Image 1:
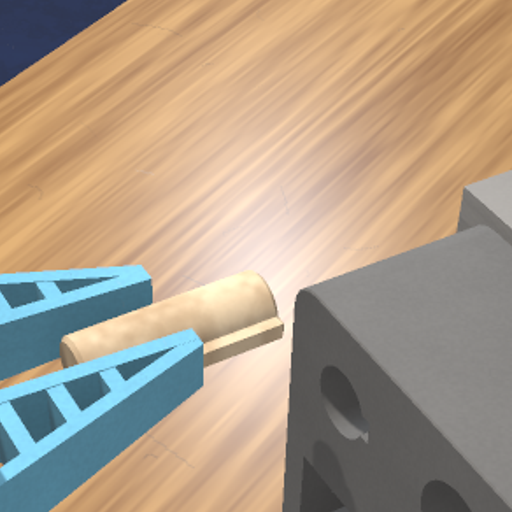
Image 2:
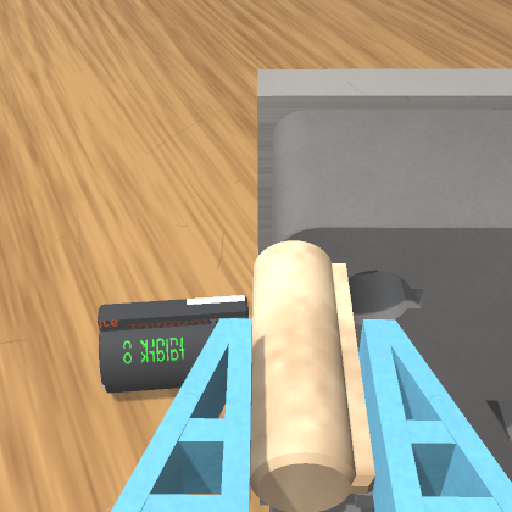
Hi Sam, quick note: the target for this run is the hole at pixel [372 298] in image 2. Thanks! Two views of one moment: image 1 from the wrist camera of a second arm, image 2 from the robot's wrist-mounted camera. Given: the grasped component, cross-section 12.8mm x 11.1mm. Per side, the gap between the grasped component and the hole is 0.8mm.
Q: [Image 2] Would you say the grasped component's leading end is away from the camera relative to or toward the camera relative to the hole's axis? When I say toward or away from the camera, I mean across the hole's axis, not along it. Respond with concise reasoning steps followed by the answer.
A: Image 2: leading end at (292, 266), hole at (372, 298)
Image 1: leading end at (262, 302), hole at (341, 402)
Let g be the gap along the axis, d the offset away from image 2's camera, and s the offset to the right in image 2
s ≈ -11.2 mm
In image 2 it looks -6.1 mm out along the axis: 0.72 g + 0.69 d + 0.05 s = -6.1
In image 1 it looks -19.1 mm across the axis (down is positive): 0.75 d + 0.66 s = -19.1
Solving: g = 7.3 mm, d = -15.6 mm
Final answer: Toward
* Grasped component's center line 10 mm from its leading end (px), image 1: (206, 322)
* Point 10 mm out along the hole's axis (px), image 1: (287, 423)
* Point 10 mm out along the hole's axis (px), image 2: (380, 347)
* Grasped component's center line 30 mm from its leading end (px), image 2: (302, 464)
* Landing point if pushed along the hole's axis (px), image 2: (290, 233)
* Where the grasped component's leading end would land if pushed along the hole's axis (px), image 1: (302, 288)
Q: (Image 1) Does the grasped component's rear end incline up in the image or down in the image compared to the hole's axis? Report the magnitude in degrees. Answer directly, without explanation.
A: 0 degrees
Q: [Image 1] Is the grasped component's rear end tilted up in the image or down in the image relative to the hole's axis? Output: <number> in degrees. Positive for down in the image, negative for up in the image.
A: 0
